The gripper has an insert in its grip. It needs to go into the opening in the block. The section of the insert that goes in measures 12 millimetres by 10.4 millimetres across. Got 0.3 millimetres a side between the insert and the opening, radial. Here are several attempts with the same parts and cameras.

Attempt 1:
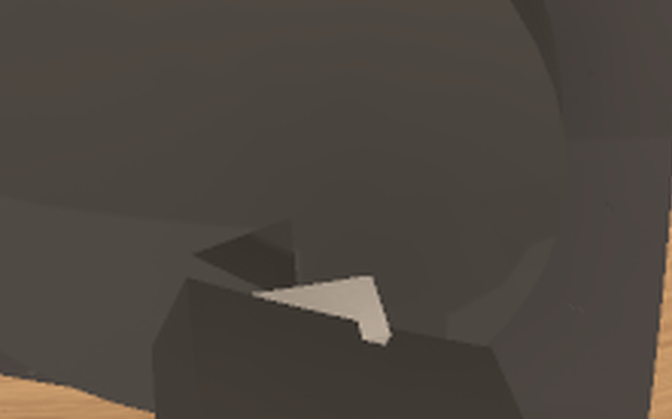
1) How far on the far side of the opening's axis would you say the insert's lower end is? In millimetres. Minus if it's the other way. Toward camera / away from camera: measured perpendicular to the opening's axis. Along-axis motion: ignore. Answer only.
-4
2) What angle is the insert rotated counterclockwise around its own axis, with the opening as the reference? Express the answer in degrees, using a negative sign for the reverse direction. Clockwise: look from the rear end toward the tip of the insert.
-26
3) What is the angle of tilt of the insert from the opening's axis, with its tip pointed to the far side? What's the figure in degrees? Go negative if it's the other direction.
+8
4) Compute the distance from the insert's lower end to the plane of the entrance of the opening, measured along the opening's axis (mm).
9 mm

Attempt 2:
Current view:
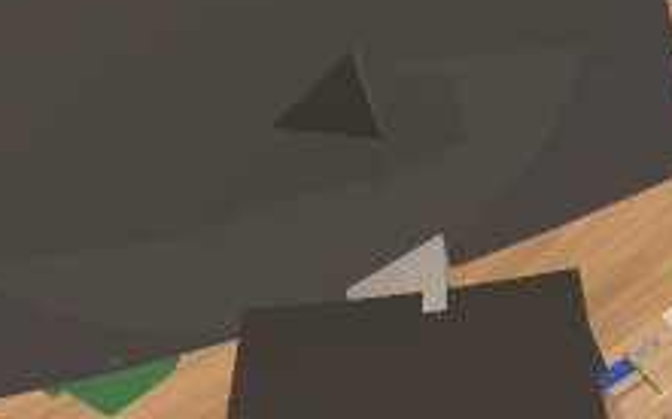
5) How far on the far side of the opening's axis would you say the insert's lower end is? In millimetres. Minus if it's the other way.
+10
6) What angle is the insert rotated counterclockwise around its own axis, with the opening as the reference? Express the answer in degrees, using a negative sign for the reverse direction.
-4
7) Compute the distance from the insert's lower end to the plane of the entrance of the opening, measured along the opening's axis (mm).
20 mm

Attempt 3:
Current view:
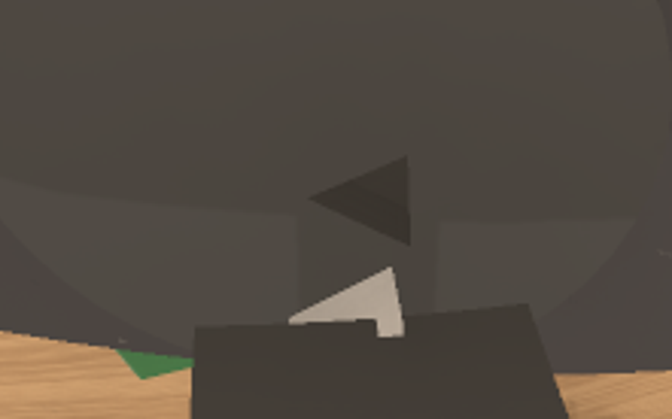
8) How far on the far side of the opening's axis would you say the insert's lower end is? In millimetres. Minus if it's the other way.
+2
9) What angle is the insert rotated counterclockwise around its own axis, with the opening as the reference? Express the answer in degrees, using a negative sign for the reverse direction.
0
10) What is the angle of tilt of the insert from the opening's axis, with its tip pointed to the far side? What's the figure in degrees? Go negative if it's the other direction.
+5
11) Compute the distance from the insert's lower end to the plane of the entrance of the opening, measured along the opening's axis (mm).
17 mm

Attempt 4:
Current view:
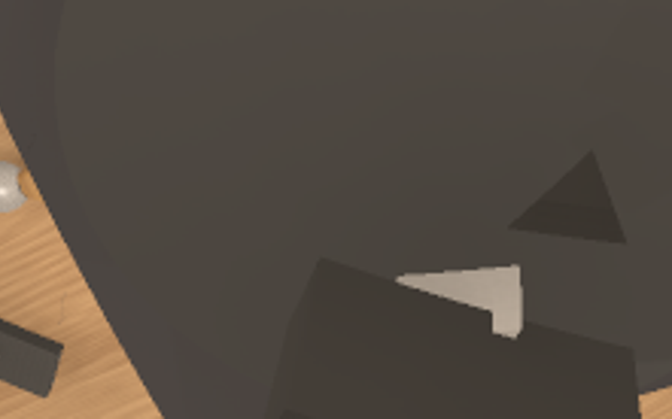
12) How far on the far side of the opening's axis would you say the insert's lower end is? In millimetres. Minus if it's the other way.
+4
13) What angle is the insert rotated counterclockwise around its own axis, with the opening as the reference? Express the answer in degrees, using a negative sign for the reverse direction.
-41
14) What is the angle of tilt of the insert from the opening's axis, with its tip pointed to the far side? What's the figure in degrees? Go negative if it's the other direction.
-4
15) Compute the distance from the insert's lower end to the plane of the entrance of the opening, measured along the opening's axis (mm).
10 mm

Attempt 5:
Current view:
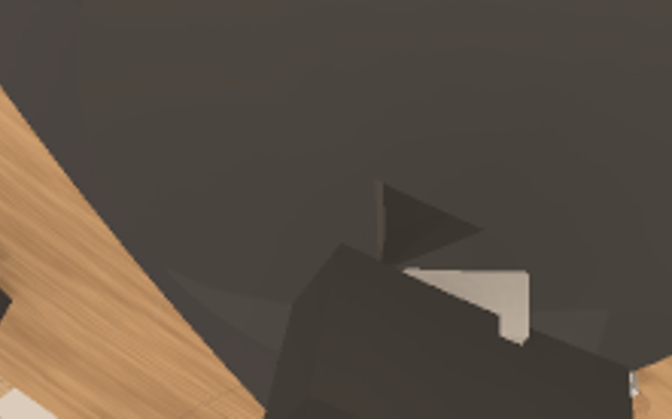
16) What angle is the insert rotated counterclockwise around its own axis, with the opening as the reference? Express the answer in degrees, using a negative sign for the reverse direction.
+29
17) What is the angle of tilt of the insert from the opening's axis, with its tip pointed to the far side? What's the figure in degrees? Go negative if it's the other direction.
0
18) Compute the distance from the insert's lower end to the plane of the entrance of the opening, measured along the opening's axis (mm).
11 mm

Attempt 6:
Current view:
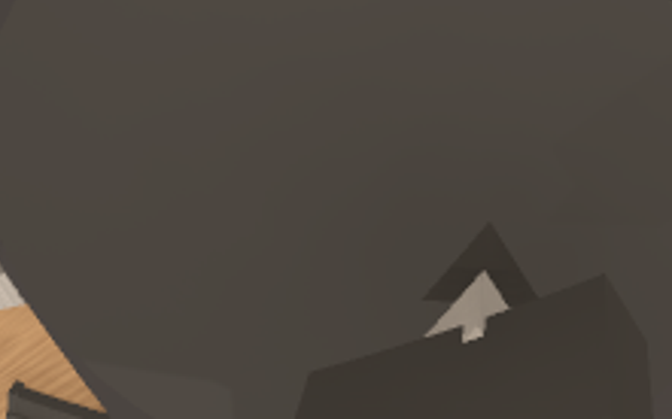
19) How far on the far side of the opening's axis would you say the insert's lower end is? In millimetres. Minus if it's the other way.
0
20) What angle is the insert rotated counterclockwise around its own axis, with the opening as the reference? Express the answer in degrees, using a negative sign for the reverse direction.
0
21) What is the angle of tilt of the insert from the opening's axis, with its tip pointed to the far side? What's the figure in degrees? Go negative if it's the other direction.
0
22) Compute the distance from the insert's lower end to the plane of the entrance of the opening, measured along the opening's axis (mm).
8 mm

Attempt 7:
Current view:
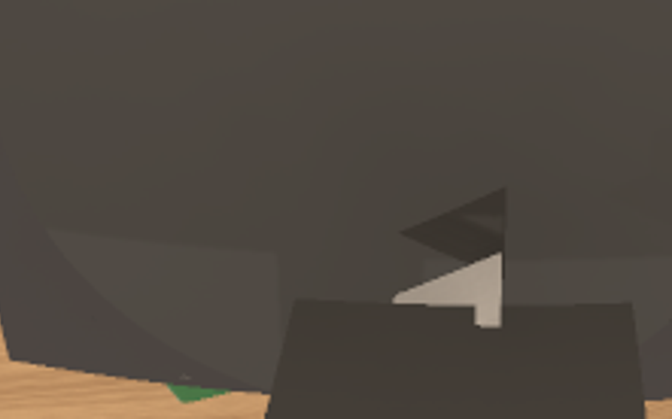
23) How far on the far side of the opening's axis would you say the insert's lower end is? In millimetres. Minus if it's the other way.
0
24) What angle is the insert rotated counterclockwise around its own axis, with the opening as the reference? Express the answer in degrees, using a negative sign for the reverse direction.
0
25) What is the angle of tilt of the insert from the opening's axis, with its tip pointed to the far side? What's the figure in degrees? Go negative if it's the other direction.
0
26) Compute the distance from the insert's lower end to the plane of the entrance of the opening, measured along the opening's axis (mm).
11 mm

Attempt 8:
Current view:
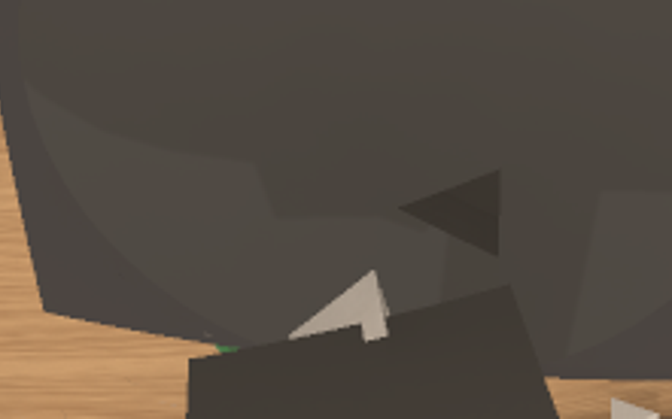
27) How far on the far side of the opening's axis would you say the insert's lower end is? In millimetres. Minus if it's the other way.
+3
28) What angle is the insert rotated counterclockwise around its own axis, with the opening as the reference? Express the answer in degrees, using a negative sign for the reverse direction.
+12
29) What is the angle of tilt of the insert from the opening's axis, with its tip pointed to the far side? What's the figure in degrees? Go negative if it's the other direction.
+9
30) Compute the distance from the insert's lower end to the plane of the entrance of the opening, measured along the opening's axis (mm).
18 mm
